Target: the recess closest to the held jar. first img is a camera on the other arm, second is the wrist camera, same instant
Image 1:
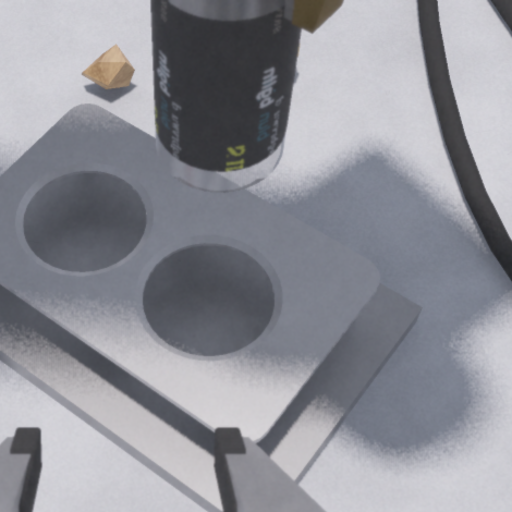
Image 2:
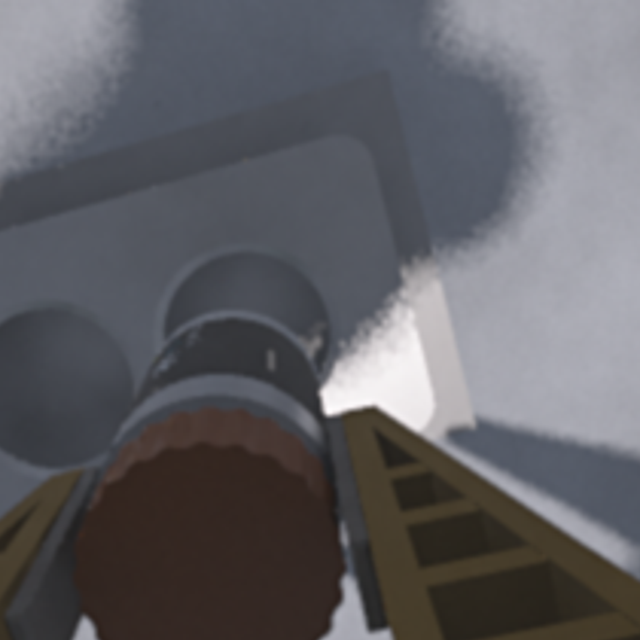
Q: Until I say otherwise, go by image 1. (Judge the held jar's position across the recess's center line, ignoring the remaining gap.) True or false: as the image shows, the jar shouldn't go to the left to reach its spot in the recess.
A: False

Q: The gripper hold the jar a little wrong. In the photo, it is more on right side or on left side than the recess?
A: Right side

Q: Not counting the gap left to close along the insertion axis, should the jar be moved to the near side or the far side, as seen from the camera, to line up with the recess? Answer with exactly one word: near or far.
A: near

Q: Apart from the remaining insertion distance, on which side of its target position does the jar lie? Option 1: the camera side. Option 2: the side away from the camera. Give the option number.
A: 2
